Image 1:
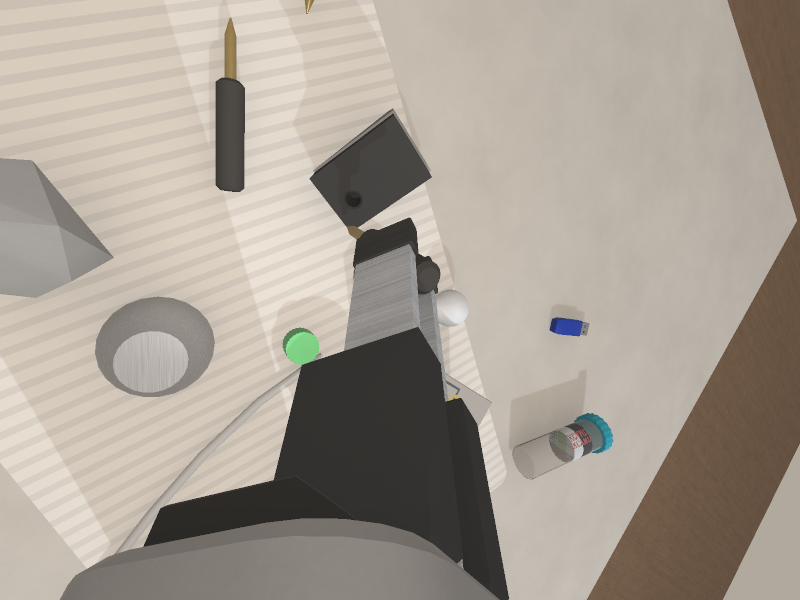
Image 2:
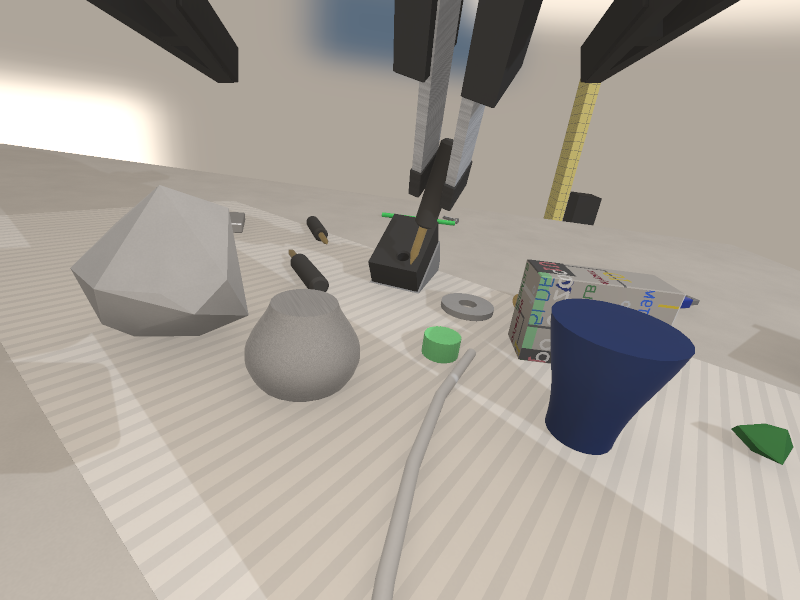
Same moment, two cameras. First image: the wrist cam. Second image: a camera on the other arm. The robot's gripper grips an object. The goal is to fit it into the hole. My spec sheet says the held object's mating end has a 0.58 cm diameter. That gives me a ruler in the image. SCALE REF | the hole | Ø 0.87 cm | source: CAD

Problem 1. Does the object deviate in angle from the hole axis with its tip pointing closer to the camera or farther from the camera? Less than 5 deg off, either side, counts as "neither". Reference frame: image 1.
Farther
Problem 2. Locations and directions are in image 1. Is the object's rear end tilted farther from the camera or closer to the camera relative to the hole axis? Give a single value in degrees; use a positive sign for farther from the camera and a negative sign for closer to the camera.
-11.7
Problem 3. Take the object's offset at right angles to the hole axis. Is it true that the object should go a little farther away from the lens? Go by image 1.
No
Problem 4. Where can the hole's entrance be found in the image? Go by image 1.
(352, 199)
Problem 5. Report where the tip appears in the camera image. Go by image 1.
(347, 227)
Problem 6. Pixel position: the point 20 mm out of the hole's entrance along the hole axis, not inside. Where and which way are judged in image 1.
(350, 209)
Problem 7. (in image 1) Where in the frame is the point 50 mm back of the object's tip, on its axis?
(386, 252)
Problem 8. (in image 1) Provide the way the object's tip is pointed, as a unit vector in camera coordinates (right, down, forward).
[-0.47, -0.38, 0.80]
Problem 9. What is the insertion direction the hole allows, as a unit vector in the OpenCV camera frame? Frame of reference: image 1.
[-0.03, -0.47, 0.88]
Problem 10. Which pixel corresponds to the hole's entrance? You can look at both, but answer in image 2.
(403, 255)
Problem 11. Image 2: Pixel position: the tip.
(410, 264)
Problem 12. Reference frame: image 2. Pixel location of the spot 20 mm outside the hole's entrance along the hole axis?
(401, 236)
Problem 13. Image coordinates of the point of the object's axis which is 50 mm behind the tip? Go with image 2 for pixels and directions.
(433, 198)
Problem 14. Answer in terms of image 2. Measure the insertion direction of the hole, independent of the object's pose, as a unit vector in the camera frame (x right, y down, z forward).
[0.07, 0.61, 0.79]
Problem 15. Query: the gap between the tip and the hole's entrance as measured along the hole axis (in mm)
5.3 mm
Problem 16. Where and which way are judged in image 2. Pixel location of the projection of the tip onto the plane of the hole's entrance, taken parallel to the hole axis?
(411, 269)
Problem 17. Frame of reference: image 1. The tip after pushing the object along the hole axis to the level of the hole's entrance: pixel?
(348, 224)
